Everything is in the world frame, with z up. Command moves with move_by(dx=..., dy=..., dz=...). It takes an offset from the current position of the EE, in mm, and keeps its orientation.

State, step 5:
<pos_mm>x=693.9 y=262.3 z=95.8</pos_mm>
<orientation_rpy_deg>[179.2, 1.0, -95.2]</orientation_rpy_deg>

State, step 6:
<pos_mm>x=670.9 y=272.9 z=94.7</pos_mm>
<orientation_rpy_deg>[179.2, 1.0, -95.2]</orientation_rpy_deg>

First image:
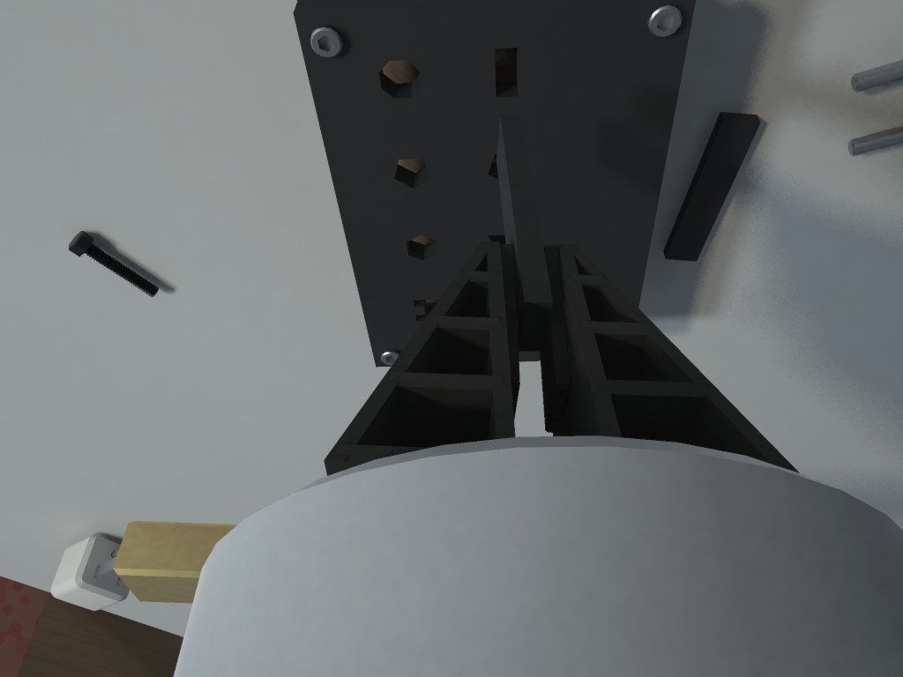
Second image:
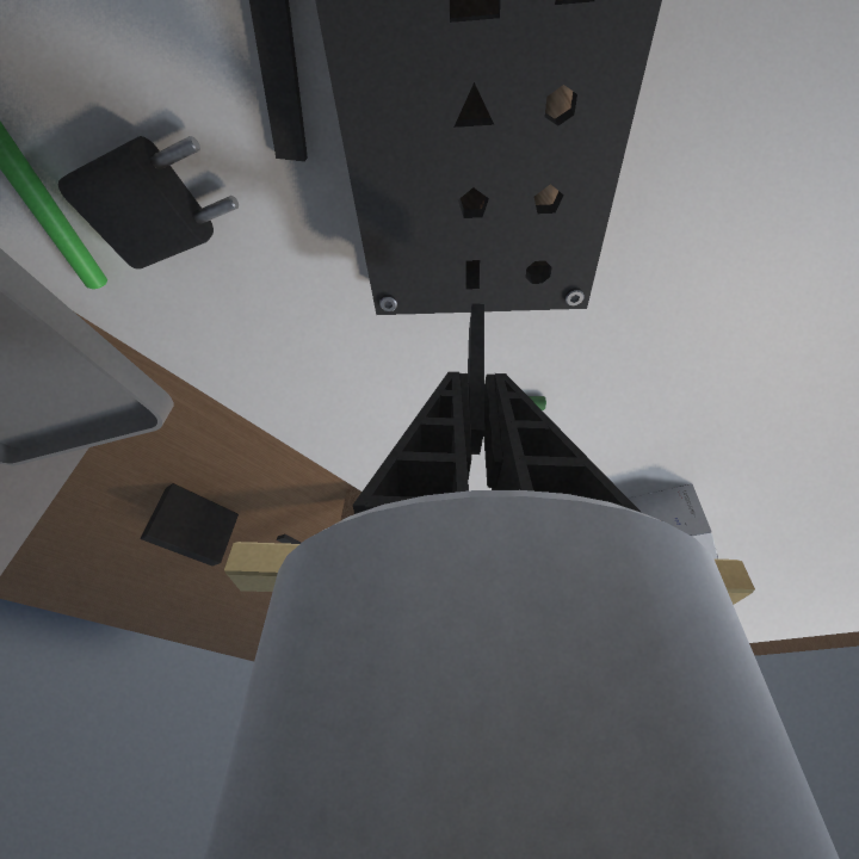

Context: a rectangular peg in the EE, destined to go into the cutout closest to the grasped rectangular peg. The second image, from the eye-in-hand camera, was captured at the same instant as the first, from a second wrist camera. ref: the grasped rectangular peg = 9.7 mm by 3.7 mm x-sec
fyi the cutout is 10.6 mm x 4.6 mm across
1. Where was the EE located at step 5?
x=693.9 y=262.3 z=95.8

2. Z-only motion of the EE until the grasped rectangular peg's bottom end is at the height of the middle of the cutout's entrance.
move_by(dx=0.0, dy=0.0, dz=-23.7)
